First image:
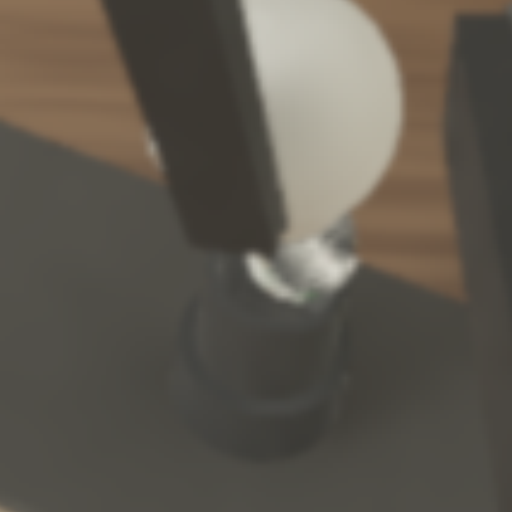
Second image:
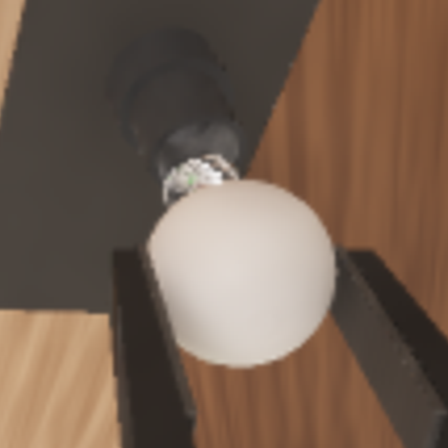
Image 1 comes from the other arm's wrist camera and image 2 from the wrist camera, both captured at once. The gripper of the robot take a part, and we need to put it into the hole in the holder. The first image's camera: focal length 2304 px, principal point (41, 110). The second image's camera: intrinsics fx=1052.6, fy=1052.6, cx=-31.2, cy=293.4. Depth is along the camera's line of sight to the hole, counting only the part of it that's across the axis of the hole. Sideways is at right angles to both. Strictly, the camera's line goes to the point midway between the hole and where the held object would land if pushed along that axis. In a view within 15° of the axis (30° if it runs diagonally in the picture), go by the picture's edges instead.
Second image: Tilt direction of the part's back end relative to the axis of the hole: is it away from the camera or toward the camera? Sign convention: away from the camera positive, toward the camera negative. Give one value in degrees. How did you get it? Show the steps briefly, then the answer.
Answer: If it were straight, the part would be seen about 43° from end-on
It's seen about 29° from end-on
Its back end leans 43 - 29 = 14° toward the camera, so its leading end points away from the camera
Final answer: -14

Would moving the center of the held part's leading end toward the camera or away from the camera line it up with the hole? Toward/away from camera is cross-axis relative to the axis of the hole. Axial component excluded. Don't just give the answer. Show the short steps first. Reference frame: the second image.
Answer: The second image: leading end at (199, 186), hole at (197, 155)
The first image: leading end at (302, 256), hole at (277, 272)
Let g be the gap along the axis, d the offset away from the second image's camera, and s the offset to the right in the second image
s ≈ -1.7 mm
In the second image it looks 4.4 mm out along the axis: 0.66 g + 0.75 d + 0.01 s = 4.4
In the first image it looks 2.3 mm across the axis (right is positive): 0.92 d - 0.4 s = 2.3
Solving: g = 4.7 mm, d = 1.8 mm
Final answer: Toward
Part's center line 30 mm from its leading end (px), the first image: (267, 86)
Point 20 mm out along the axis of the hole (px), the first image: (299, 155)
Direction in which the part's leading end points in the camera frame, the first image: [0.20, 0.59, 0.78]
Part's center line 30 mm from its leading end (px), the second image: (242, 284)
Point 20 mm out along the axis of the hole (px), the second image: (235, 237)
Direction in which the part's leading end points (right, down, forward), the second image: [0.00, -0.53, 0.85]
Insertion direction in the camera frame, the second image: [-0.12, -0.69, 0.71]
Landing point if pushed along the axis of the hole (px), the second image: (191, 168)
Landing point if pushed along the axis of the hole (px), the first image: (297, 282)

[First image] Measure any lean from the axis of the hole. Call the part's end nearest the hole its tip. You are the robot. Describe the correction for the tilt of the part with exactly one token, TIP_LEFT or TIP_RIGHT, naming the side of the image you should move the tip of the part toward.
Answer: TIP_LEFT

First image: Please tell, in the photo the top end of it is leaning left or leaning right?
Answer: left
